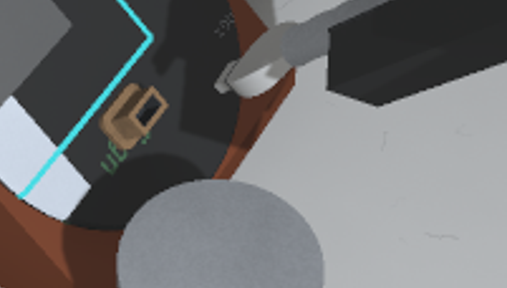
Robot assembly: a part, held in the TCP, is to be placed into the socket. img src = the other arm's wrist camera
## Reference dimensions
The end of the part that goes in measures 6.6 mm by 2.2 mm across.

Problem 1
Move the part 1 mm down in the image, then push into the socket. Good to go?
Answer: No. Tilt the part's back end 3° down in the image and 6° farther from the camera, pivoting on its tip. Roll it 4° clockwise, as seen from its back end. Then make that move, and push it straight in.
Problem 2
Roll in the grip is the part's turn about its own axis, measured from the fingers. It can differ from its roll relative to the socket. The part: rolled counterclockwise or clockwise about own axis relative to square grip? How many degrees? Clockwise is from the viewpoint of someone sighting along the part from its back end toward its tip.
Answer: clockwise, 28°
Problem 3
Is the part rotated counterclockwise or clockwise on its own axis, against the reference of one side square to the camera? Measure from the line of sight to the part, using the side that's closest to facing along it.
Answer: counterclockwise
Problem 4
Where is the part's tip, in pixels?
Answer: [224, 78]
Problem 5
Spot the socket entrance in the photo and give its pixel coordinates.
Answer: [148, 110]
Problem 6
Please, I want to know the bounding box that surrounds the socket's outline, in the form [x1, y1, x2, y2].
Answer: [135, 94, 161, 126]
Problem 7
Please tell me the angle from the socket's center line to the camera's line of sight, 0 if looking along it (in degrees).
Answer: 39°
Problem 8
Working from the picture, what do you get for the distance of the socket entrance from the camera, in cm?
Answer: 29.2 cm
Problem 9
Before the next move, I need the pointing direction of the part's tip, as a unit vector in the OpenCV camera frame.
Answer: [-0.45, 0.32, 0.83]
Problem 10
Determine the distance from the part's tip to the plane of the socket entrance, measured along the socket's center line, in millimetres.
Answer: 26 mm
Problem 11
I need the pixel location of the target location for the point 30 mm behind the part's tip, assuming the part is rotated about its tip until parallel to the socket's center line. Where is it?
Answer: [326, 44]
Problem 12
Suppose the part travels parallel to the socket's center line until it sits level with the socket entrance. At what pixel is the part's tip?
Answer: [148, 104]
